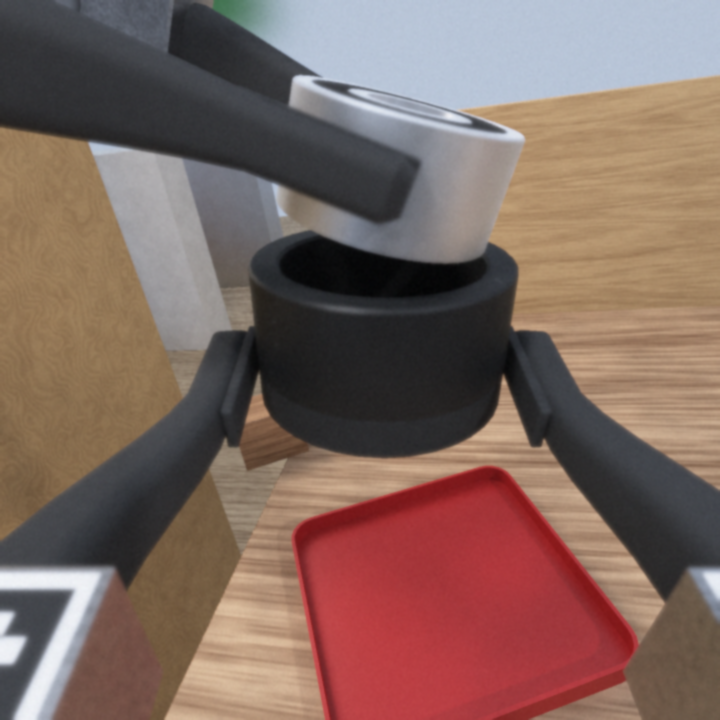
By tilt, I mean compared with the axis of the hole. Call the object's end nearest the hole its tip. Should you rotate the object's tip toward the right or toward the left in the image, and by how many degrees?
Toward the right, 13°
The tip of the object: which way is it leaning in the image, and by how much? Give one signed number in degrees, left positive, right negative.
13°
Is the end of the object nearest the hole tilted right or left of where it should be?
left
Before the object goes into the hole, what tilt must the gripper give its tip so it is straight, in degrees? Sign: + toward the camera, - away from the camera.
+2°
